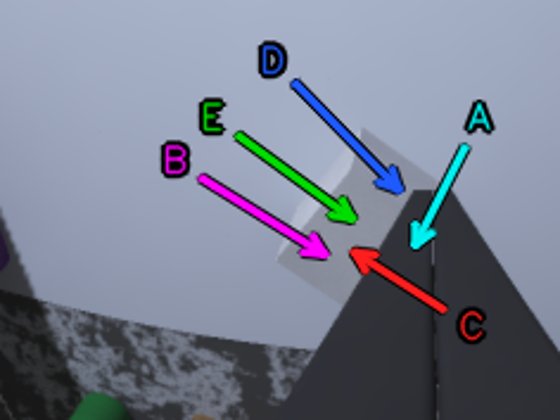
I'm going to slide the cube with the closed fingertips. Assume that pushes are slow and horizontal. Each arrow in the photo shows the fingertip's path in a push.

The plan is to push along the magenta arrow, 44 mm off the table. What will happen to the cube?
It slides, and turns counterclockwise by about 25° (seen from above).
